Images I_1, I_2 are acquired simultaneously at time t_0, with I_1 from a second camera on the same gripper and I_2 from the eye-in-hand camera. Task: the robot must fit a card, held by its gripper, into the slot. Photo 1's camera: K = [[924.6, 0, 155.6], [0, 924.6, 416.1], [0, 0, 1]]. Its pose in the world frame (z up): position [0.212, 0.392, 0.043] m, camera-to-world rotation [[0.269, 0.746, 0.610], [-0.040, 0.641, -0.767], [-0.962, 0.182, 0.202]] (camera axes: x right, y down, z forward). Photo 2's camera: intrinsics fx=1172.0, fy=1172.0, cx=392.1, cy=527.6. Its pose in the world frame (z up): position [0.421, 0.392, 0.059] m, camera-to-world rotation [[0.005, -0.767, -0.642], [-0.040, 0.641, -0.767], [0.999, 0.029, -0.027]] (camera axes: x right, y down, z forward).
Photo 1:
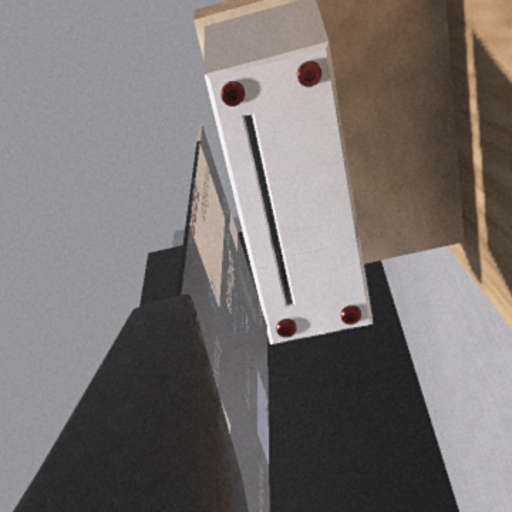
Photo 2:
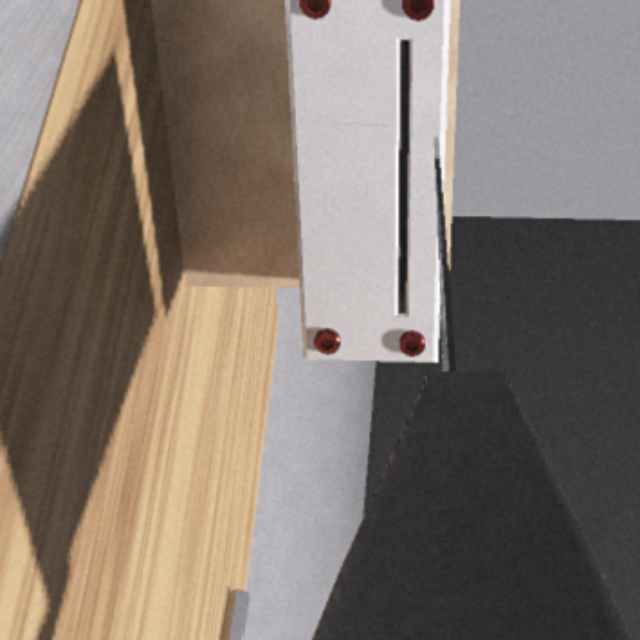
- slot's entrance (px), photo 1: [270, 217]
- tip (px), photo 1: [235, 232]
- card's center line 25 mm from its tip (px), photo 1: [232, 287]
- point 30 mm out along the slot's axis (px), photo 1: [277, 279]
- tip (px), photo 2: [441, 278]
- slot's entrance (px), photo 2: [403, 188]
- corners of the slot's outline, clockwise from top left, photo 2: [399, 43], [410, 43], [406, 313], [397, 312]
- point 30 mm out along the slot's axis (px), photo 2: [397, 261]
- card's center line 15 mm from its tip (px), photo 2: [444, 321]
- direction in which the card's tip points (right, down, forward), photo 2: [0.00, -0.66, 0.75]
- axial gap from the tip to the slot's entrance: 19.4 mm
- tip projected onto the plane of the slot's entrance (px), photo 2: [442, 231]
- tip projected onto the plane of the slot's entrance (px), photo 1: [233, 194]
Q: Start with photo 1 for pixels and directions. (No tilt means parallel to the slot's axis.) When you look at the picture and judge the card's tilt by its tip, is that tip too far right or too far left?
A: The tip is too far right.
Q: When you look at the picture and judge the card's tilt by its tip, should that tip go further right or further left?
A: The tip should go further left.
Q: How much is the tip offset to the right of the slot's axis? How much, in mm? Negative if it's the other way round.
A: -8.9
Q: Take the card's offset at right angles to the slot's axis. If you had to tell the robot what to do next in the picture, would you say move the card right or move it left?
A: I'd say move it right.
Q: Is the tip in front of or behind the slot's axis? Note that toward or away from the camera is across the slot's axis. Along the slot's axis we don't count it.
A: in front
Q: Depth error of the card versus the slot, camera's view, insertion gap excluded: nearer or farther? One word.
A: nearer
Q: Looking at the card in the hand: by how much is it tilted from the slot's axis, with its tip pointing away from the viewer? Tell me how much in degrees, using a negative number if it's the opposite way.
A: 1
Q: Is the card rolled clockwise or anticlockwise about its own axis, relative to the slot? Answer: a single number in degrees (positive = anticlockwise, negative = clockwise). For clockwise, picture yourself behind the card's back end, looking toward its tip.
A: 4
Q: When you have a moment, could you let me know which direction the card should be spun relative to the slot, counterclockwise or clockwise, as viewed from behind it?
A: Clockwise
